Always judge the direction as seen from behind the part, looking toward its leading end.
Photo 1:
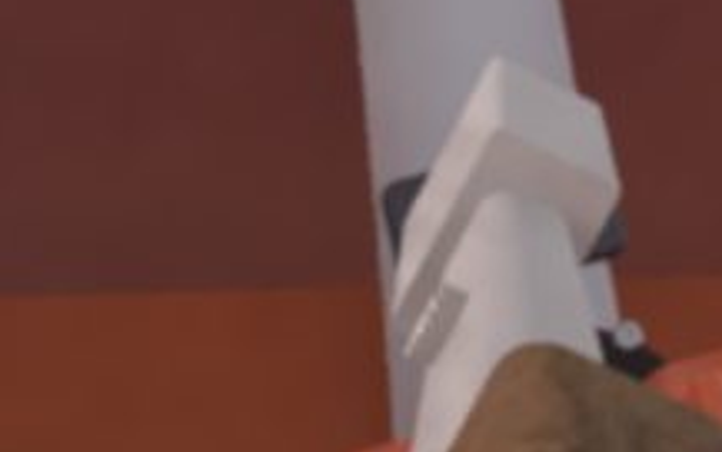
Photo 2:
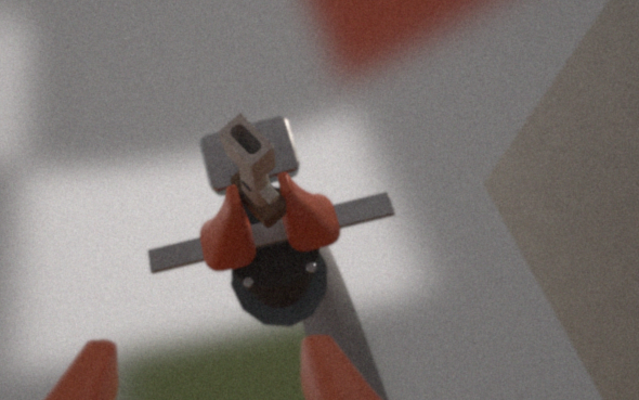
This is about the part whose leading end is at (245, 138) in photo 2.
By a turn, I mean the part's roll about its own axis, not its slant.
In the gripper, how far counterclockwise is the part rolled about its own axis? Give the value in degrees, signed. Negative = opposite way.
-28
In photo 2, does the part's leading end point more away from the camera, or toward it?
Toward
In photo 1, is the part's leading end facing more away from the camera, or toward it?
Away
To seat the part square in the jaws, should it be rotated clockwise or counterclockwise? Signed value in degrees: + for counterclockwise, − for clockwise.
28
